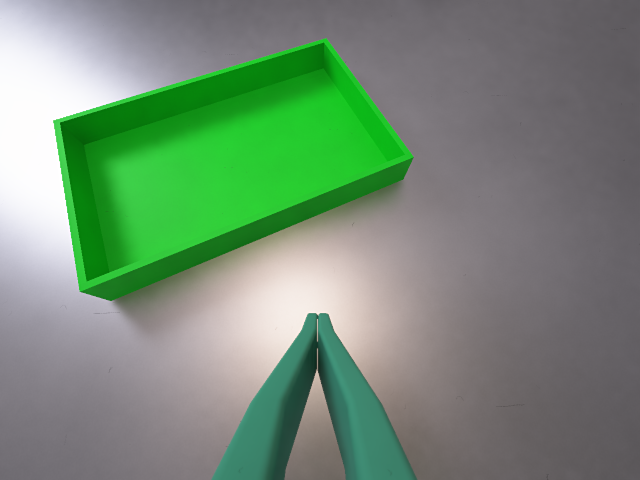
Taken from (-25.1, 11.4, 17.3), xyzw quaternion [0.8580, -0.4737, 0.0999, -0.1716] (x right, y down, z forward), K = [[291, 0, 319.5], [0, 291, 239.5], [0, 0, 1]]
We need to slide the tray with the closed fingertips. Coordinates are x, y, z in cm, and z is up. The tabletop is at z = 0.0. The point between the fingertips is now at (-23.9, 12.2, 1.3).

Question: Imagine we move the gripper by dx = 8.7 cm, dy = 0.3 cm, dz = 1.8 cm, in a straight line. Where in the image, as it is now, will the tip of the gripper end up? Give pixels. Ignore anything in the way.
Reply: (394, 192)

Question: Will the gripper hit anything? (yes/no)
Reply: no
